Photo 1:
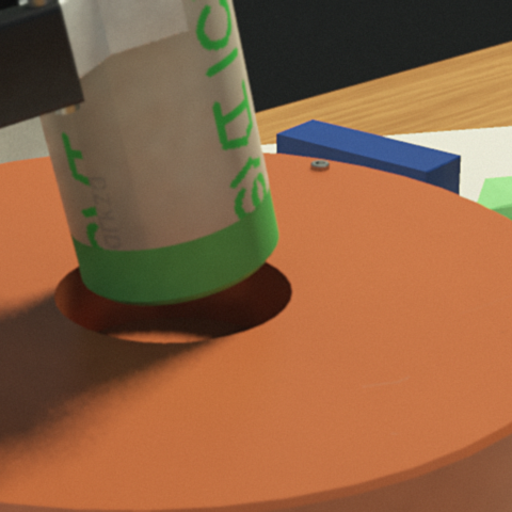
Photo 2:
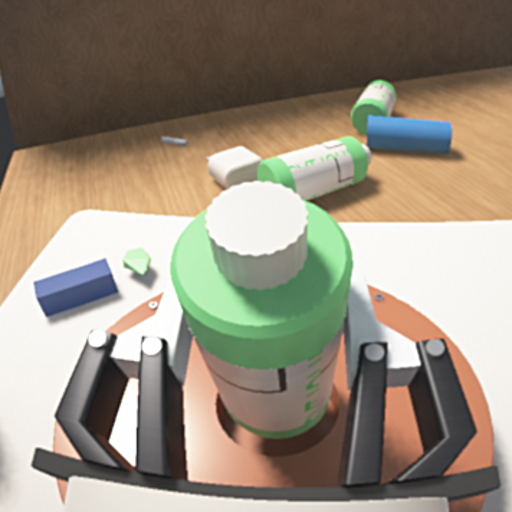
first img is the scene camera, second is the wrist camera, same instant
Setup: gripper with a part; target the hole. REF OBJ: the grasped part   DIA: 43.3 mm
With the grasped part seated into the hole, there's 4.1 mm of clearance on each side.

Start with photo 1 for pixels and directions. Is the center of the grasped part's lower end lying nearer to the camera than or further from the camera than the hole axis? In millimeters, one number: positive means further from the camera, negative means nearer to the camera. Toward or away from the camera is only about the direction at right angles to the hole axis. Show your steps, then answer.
Photo 1: bottom at (181, 260), hole at (172, 290)
Photo 2: bottom at (276, 390), hole at (277, 402)
Let g be the gap along the axis, d the offset away from photo 1's camera, and s the offset to the right in photo 1
s ≈ 2.0 mm
In photo 1 it looks 6.4 mm out along the axis: 0.91 g + 0.41 d = 6.4
In photo 2 it looks 0.2 mm across the axis (right is positive): -0.96 d + 0.29 s = 0.2
Solving: g = 6.9 mm, d = 0.4 mm
Answer: 0.4
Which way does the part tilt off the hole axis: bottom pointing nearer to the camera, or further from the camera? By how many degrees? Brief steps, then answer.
If it were straight, the part would be seen about 67° from end-on
It's seen about 65° from end-on
Its top leans 67 - 65 = 2° nearer to the camera, so its bottom points further from the camera
Answer: 2° further
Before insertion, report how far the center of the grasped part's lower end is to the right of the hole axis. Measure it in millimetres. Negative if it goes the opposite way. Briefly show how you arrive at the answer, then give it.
Bottom at (181, 260), hole at (172, 290)
Gap along the axis ≈ 6.8 mm
Pushed straight in, it lands at (181, 289)
Its miss has a component of 9.1 px to the right
Scale that way ≈ 4.63 px/mm
Offset = 9.1 / 4.63 = 2.0 mm
Answer: 2.0
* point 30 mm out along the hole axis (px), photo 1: (169, 159)
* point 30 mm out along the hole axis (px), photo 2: (274, 363)
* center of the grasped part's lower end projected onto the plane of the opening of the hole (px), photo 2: (277, 398)
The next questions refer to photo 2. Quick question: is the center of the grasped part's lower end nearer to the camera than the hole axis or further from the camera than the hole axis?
further
